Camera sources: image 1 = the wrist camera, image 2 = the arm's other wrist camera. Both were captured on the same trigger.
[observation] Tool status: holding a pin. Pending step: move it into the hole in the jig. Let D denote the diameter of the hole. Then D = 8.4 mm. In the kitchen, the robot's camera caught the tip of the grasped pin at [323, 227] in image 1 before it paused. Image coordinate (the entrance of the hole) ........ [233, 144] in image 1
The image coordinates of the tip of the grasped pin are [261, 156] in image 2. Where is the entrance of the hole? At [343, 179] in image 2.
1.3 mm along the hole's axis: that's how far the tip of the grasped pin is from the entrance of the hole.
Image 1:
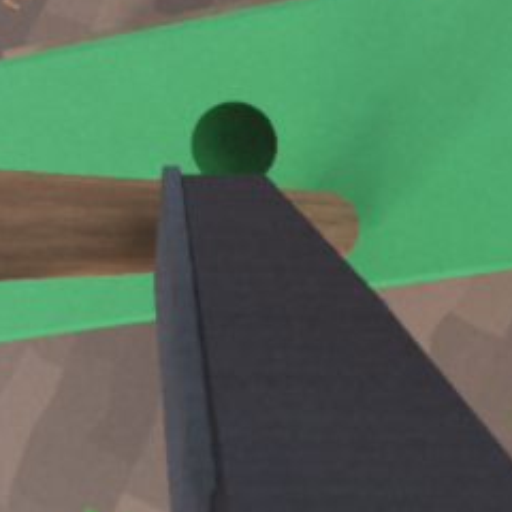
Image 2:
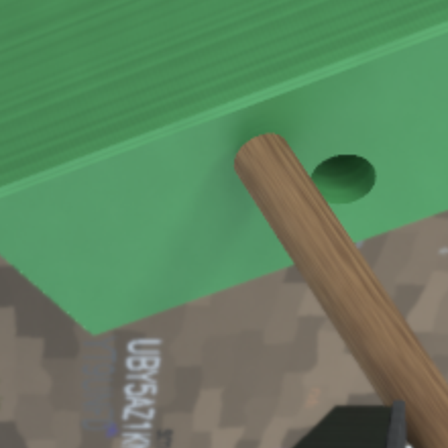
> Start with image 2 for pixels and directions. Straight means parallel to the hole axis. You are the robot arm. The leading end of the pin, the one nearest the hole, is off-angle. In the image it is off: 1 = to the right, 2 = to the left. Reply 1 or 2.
2
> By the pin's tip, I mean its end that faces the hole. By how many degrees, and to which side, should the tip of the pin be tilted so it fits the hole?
18° to the right
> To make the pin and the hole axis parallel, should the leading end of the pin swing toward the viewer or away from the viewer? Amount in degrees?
Away, 8 degrees
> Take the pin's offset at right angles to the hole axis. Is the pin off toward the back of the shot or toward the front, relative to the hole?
Toward the front
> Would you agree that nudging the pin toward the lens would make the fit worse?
Yes
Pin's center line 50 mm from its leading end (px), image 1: [24, 225]
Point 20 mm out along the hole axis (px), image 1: [197, 166]
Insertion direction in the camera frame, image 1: [0.27, -0.16, 0.95]
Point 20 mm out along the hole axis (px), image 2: [376, 306]
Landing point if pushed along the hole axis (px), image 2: [259, 149]
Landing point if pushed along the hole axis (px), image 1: [325, 225]
